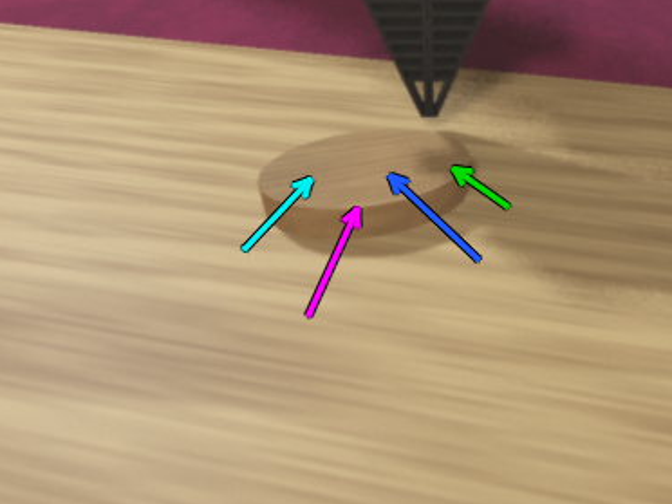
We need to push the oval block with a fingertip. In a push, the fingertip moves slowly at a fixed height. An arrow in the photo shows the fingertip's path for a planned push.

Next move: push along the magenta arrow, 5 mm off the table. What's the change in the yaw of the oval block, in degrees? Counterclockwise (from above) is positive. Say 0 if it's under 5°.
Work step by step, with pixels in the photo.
The push goes from (308, 314) to (357, 209).
In the photo, it goes mostly up.
The center of mass is at (367, 181). Projected to the push's height, it's at (368, 186).
The push's line passes through the center of mass.
Pushing up, through the center of mass, slides it with almost no turn.
Answer: 0
